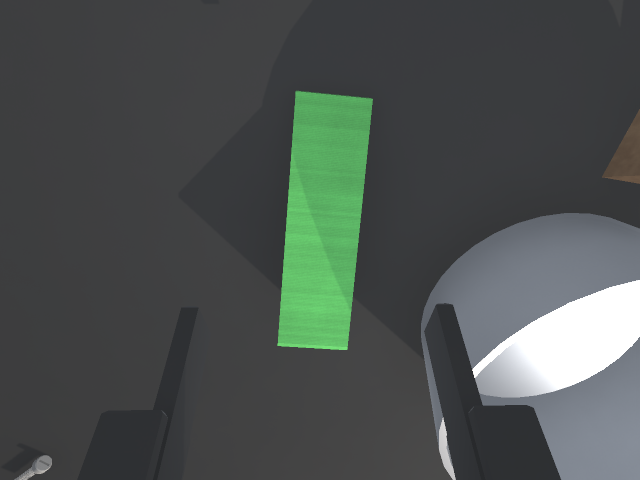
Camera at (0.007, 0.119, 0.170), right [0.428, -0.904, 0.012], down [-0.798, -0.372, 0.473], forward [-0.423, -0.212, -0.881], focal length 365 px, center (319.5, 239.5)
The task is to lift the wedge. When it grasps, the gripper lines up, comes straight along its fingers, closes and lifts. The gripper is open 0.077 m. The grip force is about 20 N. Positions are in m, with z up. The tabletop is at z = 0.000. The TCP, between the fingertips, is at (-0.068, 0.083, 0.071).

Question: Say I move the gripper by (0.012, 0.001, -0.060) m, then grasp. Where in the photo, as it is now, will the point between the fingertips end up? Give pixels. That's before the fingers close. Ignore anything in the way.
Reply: (326, 215)

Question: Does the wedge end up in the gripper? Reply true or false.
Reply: true
